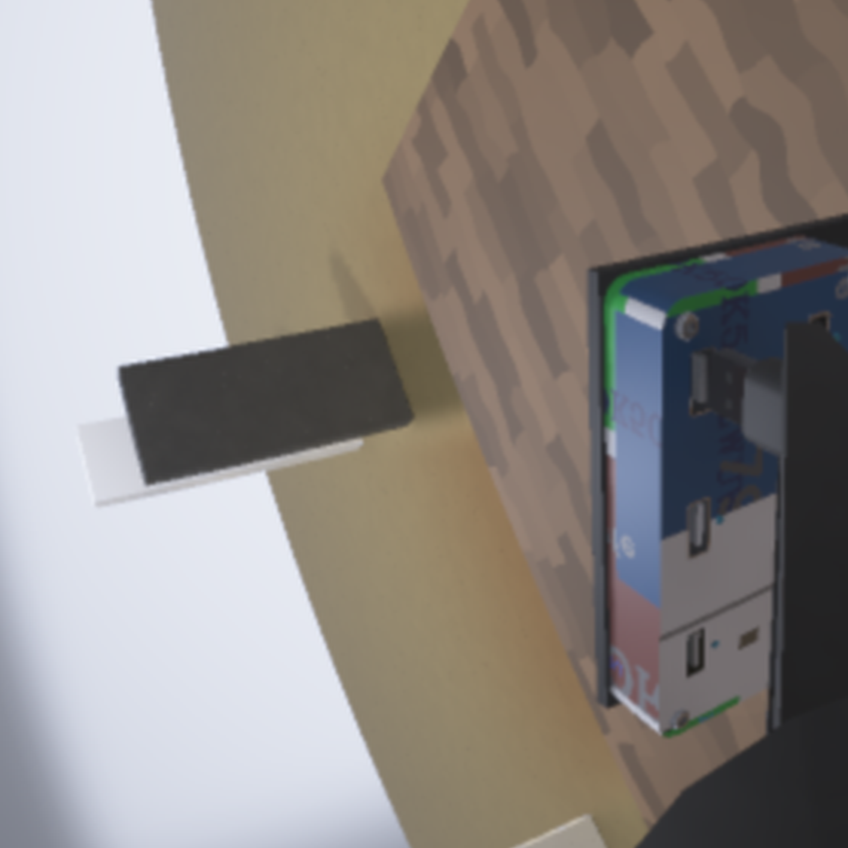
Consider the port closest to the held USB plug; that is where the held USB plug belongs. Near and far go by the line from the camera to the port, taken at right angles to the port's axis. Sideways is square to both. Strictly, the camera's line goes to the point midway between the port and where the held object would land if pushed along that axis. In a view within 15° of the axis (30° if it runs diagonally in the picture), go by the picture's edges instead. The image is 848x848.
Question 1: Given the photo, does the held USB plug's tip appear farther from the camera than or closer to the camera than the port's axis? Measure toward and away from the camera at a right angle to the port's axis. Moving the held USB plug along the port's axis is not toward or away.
Farther
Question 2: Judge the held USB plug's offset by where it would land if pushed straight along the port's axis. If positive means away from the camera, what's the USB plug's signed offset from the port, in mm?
+1.3 mm
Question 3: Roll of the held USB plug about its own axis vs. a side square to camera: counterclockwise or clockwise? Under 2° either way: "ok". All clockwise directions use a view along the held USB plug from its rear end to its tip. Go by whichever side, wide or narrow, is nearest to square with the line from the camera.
Counterclockwise
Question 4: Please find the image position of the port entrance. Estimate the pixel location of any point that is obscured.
(702, 381)
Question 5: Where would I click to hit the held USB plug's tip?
(717, 378)
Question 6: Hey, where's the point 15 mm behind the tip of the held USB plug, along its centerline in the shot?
(772, 404)
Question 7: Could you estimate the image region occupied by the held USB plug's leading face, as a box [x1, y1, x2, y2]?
[708, 346, 727, 410]
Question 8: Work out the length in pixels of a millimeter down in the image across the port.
5.2
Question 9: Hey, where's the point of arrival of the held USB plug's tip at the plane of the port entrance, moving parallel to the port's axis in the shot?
(710, 375)
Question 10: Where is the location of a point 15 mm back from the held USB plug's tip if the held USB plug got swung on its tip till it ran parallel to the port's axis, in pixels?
(772, 404)
